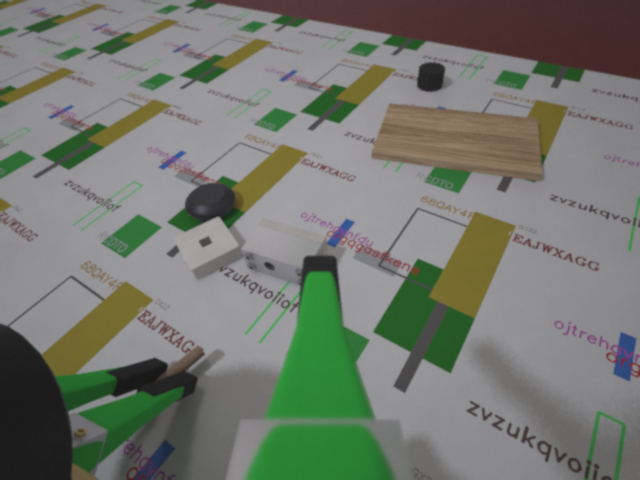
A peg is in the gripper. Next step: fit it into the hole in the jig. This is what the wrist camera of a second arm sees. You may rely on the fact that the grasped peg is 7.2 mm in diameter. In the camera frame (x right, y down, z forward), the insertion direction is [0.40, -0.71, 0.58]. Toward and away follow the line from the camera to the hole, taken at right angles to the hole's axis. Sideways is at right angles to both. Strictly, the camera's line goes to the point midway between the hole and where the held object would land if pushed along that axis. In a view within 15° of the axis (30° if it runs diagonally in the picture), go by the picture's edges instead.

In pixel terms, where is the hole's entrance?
(269, 266)
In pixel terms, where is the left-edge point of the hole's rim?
(264, 262)
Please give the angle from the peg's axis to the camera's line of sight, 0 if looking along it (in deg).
88
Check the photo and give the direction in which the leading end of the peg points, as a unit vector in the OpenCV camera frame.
[0.70, -0.58, 0.42]
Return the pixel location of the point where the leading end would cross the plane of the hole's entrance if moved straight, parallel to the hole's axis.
(259, 263)
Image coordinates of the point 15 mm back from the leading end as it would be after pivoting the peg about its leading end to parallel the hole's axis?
(186, 372)
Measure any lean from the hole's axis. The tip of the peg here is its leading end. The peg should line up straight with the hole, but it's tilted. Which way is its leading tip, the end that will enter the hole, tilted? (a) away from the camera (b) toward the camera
b
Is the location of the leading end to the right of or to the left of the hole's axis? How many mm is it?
7 mm left
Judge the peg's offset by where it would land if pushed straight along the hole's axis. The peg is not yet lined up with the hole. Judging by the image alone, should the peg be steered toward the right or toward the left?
Toward the right
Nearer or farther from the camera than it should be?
farther
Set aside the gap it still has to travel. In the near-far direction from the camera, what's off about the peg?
It's too far from the camera.
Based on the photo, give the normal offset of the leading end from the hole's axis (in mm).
8
